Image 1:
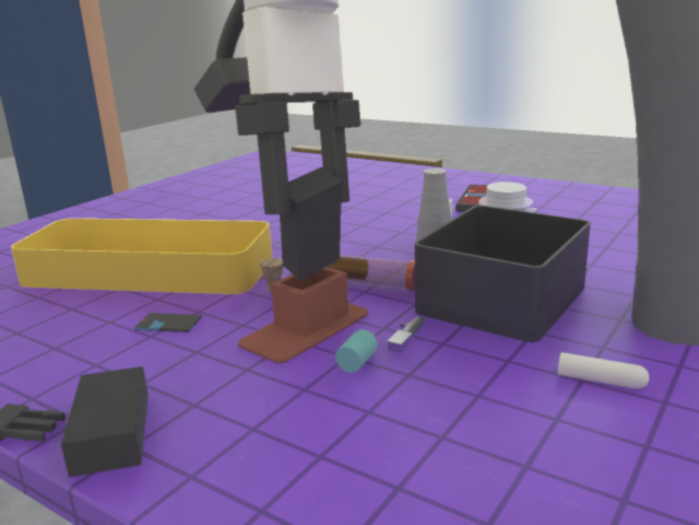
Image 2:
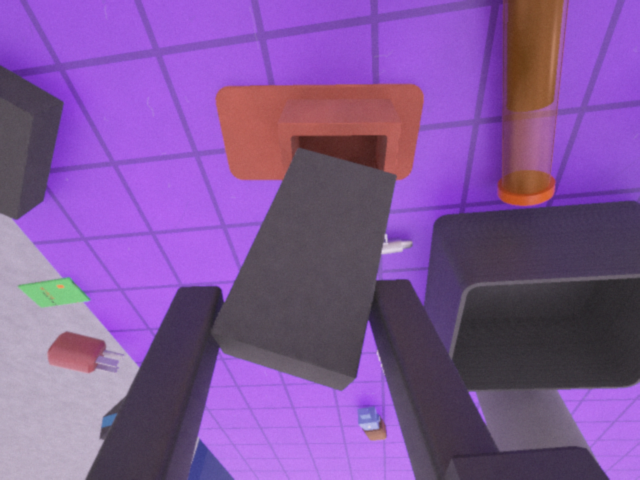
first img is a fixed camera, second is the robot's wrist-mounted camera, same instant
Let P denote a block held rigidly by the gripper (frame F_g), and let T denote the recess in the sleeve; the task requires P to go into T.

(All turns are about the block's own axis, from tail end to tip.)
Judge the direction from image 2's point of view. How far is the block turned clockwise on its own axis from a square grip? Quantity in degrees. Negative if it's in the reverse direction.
3
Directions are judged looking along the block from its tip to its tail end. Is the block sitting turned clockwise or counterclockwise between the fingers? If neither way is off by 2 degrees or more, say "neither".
counterclockwise
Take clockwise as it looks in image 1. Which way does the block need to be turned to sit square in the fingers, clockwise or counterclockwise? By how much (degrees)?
3 degrees counterclockwise
